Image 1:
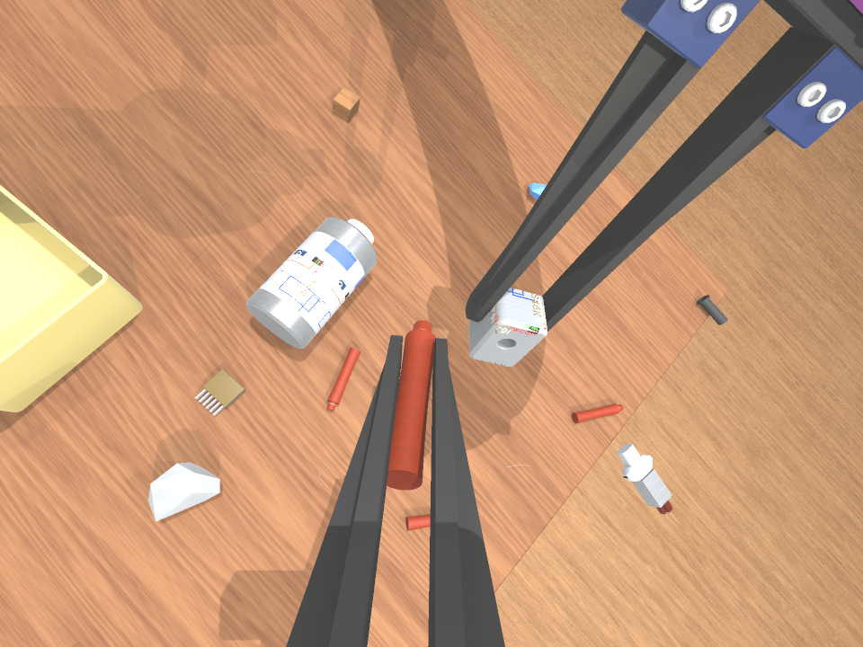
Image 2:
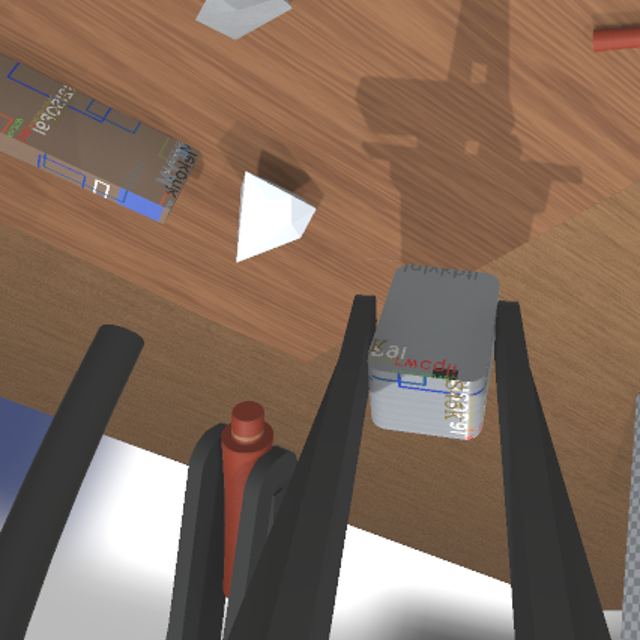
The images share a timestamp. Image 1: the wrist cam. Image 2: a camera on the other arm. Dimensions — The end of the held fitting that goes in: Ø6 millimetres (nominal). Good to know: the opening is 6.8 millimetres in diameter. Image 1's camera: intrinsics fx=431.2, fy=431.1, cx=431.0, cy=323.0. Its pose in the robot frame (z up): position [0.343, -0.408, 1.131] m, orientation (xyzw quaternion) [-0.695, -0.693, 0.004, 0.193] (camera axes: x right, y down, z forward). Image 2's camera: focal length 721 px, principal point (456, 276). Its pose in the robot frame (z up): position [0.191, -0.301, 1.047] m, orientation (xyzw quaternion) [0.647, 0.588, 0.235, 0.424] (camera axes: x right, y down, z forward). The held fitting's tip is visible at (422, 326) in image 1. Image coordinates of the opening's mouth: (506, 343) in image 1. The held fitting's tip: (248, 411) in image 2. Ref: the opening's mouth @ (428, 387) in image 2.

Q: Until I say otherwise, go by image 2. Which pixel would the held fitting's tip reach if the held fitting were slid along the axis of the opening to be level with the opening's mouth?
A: (242, 391)

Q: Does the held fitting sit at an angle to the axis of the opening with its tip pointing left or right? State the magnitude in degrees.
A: right, 9°

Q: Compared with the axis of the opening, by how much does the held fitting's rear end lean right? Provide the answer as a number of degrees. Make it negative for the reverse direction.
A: -9

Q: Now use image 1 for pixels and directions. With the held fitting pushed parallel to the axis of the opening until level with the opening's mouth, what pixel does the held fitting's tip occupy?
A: (423, 312)

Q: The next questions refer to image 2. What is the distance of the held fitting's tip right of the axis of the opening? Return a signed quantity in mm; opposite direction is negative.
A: -33.6

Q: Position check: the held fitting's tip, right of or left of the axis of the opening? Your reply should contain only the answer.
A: left

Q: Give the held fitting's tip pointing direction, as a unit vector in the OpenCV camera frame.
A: [0.16, -0.85, -0.50]

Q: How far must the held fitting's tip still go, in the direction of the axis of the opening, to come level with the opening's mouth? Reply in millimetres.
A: 5.7 mm

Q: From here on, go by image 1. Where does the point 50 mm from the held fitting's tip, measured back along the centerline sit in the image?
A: (402, 474)

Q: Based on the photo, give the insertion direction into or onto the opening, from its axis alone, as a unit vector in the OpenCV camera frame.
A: [0.04, -0.82, 0.57]

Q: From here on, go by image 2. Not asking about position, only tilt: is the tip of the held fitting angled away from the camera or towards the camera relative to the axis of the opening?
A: away

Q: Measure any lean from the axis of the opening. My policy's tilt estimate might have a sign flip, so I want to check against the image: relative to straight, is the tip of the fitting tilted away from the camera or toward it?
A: The tip is tilted away from the camera.
